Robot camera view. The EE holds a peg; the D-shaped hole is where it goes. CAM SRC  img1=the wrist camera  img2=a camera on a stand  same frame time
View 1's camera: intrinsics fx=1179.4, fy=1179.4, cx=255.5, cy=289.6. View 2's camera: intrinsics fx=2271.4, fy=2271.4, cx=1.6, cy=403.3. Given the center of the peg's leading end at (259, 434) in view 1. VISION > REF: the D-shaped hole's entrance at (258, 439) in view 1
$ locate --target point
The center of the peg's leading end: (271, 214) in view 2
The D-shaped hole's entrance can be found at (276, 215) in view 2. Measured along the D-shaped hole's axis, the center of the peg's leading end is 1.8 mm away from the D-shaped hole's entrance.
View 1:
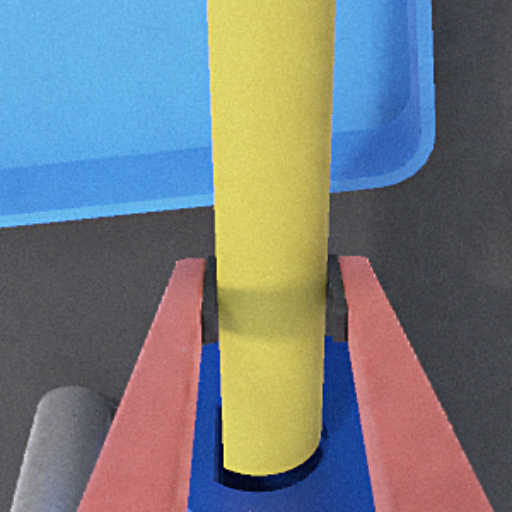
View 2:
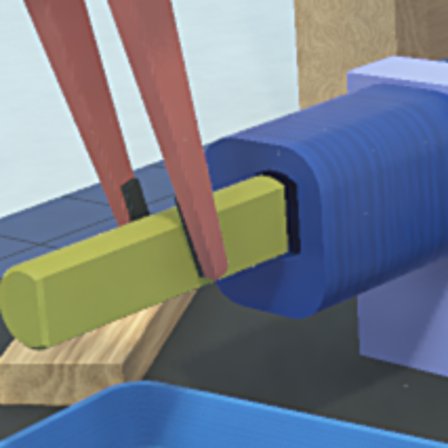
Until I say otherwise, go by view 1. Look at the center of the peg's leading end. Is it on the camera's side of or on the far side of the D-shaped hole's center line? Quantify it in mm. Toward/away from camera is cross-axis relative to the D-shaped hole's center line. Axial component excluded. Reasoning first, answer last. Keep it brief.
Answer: View 1: tip at (259, 434), D-shaped hole at (258, 439)
View 2: tip at (271, 214), D-shaped hole at (276, 215)
Let g be the gap along the axis, d the offset away from view 1's camera, and s the offset to the right in view 1
s ≈ 0.2 mm
In view 1 it looks 0.8 mm out along the axis: 0.71 g + 0.71 d = 0.8
In view 2 it looks -0.7 mm across the axis (down is positive): 0.92 d - 0.4 s = -0.7
Solving: g = 1.8 mm, d = -0.7 mm
Answer: Camera's side, 0.7 mm
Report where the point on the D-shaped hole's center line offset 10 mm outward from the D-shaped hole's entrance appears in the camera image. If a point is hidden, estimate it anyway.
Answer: (258, 395)
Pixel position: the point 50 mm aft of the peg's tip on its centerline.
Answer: (257, 178)
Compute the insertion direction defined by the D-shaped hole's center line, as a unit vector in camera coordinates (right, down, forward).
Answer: [0.01, 0.79, 0.61]
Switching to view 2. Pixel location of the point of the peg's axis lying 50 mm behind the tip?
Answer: (126, 270)
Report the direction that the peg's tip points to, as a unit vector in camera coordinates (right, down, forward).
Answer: [0.75, -0.31, 0.59]
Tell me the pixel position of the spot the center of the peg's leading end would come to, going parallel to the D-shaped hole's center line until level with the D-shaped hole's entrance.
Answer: (276, 212)
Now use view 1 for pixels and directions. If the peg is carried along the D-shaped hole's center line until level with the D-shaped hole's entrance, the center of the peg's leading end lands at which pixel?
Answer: (260, 442)
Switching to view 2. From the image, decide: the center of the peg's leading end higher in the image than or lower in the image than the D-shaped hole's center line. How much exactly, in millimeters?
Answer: Higher, 0.7 mm
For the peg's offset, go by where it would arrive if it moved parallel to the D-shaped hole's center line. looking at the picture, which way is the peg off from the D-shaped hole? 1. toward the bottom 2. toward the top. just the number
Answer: 2
